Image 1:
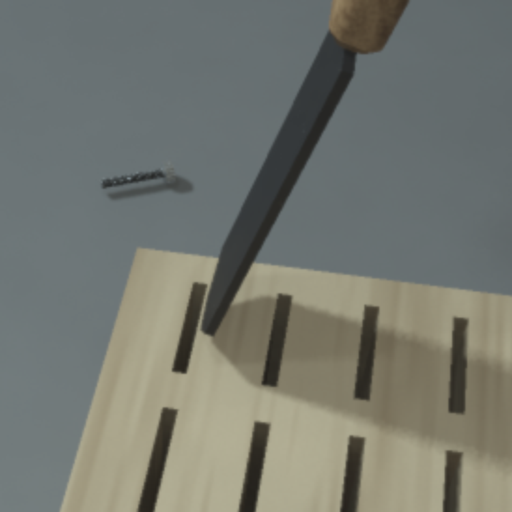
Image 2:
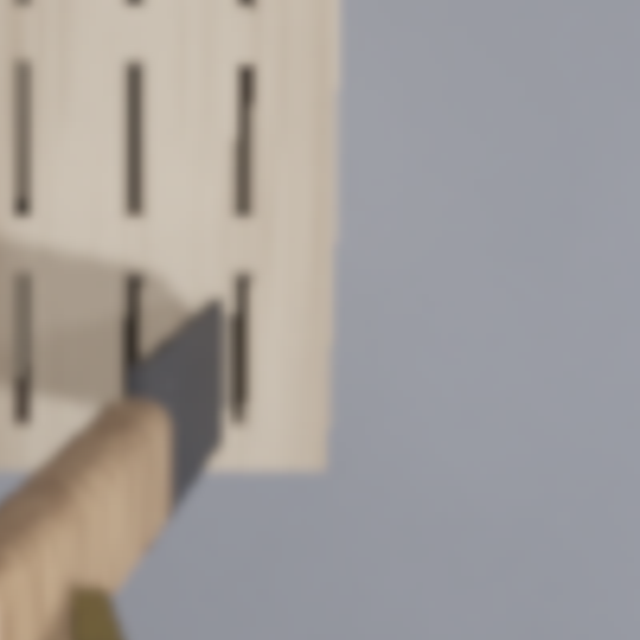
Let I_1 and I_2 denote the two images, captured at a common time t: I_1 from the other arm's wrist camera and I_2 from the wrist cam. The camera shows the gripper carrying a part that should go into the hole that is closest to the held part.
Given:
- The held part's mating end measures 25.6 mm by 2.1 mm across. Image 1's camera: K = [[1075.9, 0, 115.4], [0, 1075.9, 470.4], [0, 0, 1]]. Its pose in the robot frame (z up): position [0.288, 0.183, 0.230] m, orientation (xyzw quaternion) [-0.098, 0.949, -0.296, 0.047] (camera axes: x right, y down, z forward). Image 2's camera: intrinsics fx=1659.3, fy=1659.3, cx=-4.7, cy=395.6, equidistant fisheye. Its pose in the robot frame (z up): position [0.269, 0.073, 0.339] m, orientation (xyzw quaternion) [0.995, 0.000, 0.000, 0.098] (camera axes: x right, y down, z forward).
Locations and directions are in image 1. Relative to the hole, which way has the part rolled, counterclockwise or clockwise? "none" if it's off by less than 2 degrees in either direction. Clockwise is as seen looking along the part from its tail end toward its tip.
none
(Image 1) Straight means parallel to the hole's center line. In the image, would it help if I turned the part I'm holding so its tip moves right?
Yes
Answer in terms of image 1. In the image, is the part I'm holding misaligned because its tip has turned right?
No
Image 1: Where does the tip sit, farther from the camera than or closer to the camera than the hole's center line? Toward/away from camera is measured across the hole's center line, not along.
Farther
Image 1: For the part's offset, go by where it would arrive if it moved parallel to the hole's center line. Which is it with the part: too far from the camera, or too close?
Too far from the camera, 1.6 mm.
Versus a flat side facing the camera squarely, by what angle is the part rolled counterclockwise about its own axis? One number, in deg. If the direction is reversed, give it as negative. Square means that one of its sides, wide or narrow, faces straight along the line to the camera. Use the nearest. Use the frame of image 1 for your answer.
11
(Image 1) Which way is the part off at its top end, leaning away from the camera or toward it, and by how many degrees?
Toward the camera, 2°
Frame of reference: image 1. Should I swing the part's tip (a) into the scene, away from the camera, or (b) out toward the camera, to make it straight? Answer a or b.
b
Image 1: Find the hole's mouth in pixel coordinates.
(190, 326)
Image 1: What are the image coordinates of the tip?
(205, 315)
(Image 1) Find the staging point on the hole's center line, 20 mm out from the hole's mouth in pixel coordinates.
(192, 259)
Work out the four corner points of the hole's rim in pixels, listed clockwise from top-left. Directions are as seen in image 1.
(193, 282), (207, 283), (186, 374), (171, 371)
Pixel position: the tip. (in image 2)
(224, 362)
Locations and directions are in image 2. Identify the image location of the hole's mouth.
(240, 349)
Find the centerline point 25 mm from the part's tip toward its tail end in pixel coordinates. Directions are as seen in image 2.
(200, 391)
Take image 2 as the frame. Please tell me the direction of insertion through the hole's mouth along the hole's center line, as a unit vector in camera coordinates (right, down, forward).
[0.00, -0.19, 0.98]
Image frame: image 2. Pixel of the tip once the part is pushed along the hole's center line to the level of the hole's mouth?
(223, 360)
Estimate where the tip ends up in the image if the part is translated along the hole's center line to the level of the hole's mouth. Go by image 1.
(205, 321)
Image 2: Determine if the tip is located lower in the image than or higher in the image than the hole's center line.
Lower
